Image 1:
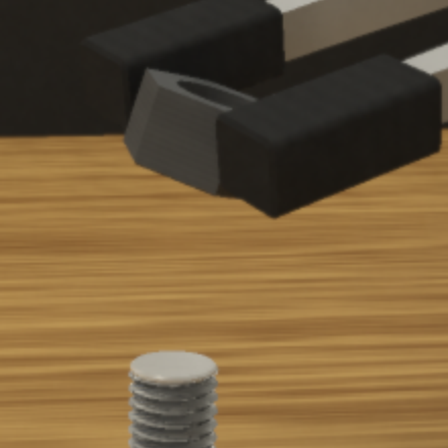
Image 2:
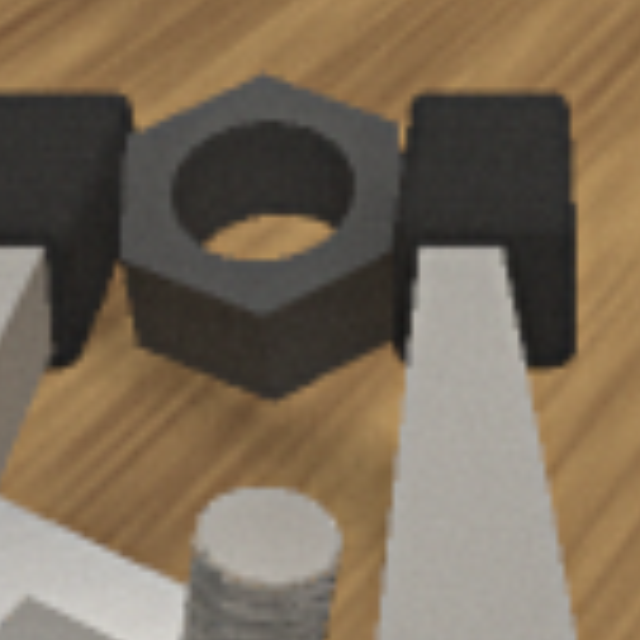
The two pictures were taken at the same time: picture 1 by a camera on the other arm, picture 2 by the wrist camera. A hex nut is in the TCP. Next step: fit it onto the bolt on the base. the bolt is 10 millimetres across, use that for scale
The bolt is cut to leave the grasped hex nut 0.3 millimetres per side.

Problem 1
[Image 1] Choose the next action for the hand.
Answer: Swing the hex nut's tail end 18° left, pivoting on its leading end. Move the hex nut 2.4 mm left and 1.1 mm away from the camera. Then slide it straight on.
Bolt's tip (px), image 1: [173, 363]
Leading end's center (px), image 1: [198, 173]
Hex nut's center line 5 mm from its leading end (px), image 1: [213, 129]
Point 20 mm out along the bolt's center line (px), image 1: [175, 185]
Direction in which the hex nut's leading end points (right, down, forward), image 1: [-0.30, 0.92, 0.25]
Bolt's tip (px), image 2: [269, 533]
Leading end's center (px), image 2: [274, 281]
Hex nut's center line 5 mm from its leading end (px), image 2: [267, 228]
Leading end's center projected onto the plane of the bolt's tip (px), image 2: [233, 542]
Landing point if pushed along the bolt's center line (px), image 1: [195, 367]
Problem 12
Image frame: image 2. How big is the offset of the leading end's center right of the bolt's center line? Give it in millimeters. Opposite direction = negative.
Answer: -2.2
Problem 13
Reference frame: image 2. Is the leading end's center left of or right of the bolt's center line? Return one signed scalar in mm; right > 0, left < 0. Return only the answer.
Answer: -2.2
